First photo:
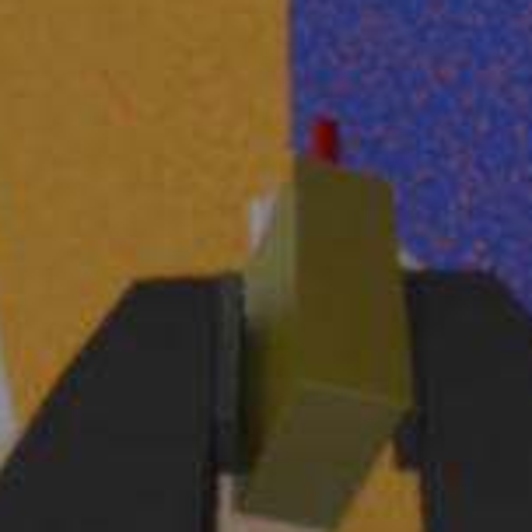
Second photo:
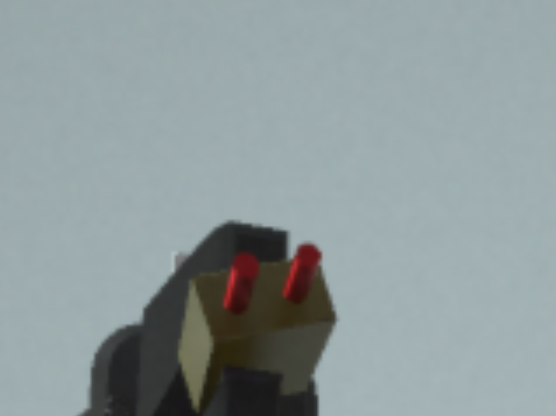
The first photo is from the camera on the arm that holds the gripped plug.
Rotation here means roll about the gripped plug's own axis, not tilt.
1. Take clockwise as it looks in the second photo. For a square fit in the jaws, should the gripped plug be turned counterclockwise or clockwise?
clockwise
